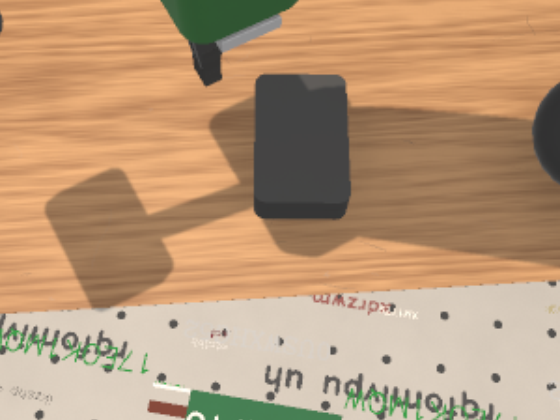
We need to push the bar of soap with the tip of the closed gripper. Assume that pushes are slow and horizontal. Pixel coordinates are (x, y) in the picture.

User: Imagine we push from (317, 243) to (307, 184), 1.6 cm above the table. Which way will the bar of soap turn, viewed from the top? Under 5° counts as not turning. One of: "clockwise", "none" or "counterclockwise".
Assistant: none
